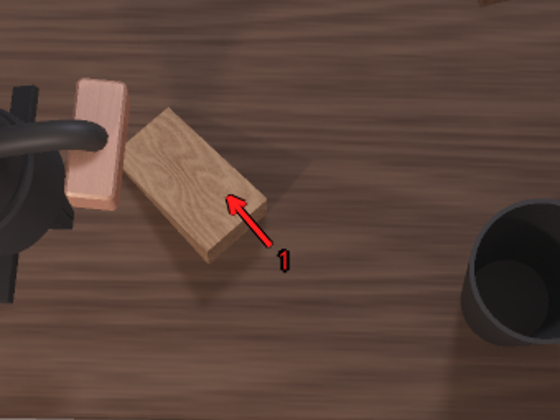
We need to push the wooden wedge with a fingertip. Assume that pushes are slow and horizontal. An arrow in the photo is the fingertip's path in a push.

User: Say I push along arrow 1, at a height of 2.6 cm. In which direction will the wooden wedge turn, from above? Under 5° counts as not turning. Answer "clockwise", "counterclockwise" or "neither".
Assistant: counterclockwise
